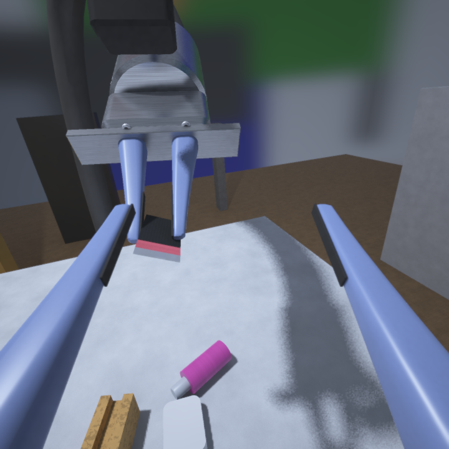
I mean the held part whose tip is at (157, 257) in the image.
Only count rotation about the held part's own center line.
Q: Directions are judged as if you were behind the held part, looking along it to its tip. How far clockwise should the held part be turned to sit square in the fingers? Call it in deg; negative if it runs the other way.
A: 19

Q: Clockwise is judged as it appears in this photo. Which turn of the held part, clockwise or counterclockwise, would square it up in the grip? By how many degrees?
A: Counterclockwise, 19°
